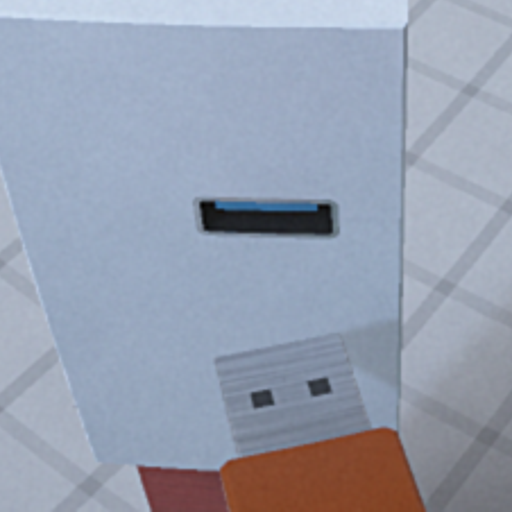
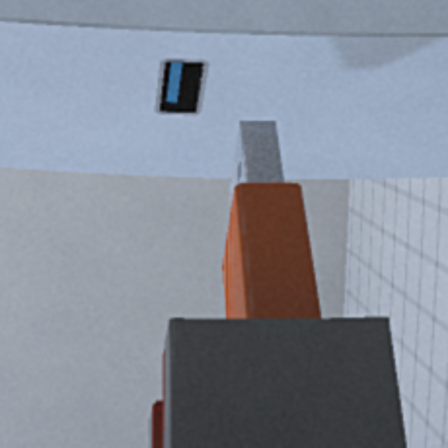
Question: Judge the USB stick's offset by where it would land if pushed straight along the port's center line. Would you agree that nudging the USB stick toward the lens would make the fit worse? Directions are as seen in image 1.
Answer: No

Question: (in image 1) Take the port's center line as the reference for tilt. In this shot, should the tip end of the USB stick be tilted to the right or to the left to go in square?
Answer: It should be tilted to the right.

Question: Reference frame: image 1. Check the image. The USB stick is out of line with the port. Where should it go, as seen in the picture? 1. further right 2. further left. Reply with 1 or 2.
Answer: 2

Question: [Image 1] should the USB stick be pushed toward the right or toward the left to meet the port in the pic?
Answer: toward the left

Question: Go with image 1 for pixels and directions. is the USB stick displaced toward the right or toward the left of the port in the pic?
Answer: toward the right
